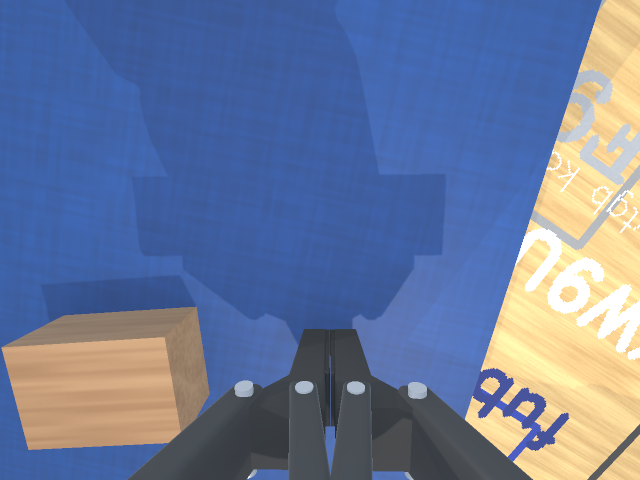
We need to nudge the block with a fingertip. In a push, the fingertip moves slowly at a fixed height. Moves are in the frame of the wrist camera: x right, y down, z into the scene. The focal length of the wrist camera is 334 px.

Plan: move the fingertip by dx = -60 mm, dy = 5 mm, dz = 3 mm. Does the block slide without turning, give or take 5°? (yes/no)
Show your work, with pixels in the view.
The push goes from [329, 351] to [172, 362].
In the view, it goes mostly left.
The center of mass is at [118, 373]. Projected to the push's height, it's at [127, 364].
The push's line passes through the center of mass.
Pushing left, through the center of mass, slides it with almost no turn.
Answer: yes

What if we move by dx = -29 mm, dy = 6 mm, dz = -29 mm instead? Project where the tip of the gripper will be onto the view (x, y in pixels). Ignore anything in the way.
[230, 407]
